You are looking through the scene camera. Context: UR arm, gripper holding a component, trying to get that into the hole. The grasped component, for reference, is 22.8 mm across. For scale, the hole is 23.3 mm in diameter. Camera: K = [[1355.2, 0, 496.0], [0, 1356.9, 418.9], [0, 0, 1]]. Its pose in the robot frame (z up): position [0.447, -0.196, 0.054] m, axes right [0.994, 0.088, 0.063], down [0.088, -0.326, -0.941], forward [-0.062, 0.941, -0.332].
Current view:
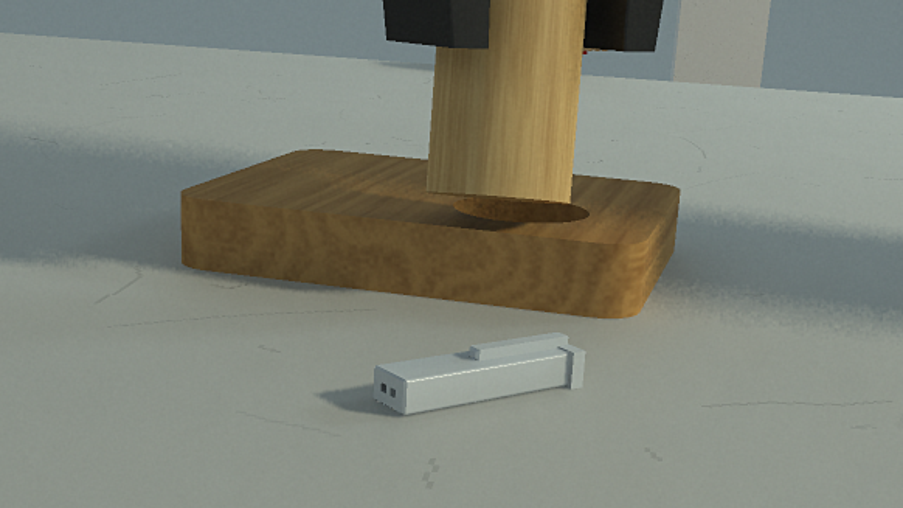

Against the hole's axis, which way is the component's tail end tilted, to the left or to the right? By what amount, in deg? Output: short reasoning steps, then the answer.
Tip at (497, 198)
20 mm back along its center line: (507, 68)
If it were straight, that would be at (506, 67)
The difference has a component of 1.6 px to the right
At about 6.47 px/mm, that's 1.6 / 6.47 = 0.2 mm
Its tail end leans asin(0.2 / 20) = 1° that way, so its tip points to the left
Answer: right, 1 deg
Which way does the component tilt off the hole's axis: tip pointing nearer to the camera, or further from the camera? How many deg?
nearer, 12 deg
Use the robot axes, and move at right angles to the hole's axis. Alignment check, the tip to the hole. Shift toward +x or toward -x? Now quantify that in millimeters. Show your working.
Move to the right ≈ 4.0 mm, along [1.00, 0.07, 0.00]
Move further from the camera ≈ 15.3 mm, along [-0.07, 1.00, 0.00]
x: 4.0 × 1.0 + 15.3 × -0.07 = 2.9 mm
Answer: +x, 2.9 mm
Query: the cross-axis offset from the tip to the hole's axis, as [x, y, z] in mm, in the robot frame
[2.9, 15.6, 0.0]
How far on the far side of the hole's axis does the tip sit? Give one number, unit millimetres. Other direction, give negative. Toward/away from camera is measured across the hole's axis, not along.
-15.3
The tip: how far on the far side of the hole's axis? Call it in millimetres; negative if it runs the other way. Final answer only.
-15.3
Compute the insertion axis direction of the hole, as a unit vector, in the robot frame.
[0.00, 0.00, -1.00]
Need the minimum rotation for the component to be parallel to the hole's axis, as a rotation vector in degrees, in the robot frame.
[12, 0, 0]
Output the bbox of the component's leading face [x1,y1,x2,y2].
[426, 192, 569, 203]
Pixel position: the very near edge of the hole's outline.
(521, 222)
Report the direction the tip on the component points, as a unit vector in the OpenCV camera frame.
[-0.08, 0.99, 0.14]
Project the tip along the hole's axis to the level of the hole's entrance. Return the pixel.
(496, 225)
